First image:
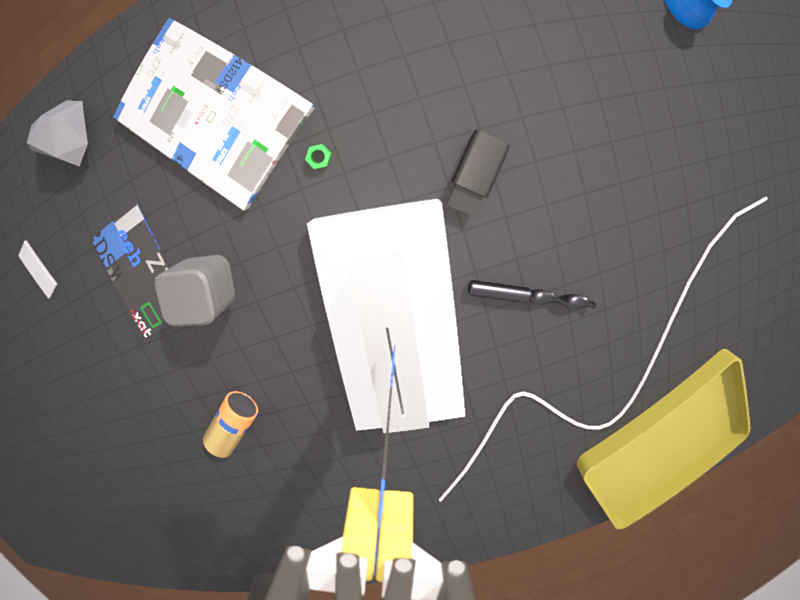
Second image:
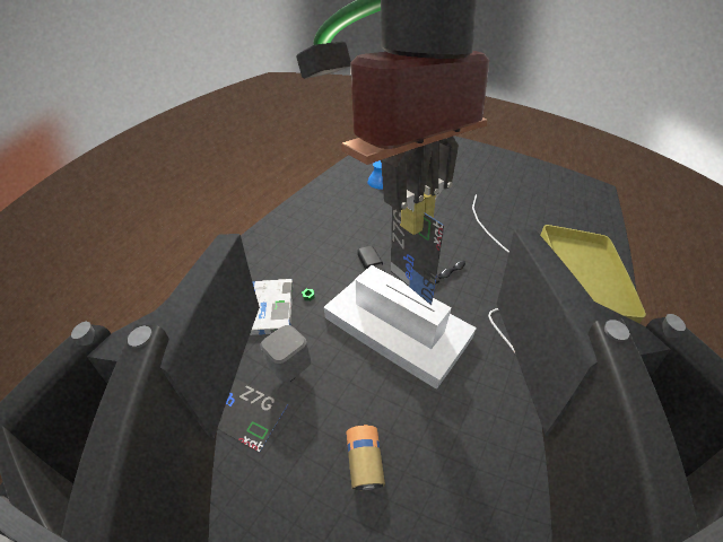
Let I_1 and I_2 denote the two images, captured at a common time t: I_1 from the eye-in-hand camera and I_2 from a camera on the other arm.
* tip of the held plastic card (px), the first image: (390, 393)
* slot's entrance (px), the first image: (395, 374)
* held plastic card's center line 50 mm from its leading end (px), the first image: (384, 461)
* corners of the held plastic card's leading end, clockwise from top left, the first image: (393, 346), (395, 347), (387, 433), (385, 433)
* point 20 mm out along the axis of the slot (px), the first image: (395, 395)
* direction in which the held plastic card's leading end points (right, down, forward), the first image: [0.03, -0.34, 0.94]
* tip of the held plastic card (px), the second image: (410, 287)
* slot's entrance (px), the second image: (409, 297)
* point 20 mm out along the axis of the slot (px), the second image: (411, 282)
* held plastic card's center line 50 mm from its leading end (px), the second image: (413, 245)
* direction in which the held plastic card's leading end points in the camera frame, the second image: [0.02, 0.71, 0.71]
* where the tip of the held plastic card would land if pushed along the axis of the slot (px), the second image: (408, 299)
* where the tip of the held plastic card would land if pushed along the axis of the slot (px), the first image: (390, 376)
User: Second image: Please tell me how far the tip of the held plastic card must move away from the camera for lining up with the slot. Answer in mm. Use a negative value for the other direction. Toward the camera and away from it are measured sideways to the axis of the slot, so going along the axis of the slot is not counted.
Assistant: +3
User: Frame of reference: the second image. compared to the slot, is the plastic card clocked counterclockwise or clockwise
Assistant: clockwise
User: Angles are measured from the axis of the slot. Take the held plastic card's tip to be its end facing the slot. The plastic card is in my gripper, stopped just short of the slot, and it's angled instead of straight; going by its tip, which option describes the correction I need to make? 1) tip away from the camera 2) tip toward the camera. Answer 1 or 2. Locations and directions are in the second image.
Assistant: 2
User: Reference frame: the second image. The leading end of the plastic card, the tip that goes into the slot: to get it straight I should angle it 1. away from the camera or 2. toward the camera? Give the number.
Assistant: 2
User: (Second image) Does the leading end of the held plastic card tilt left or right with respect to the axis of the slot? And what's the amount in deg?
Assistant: right, 1°
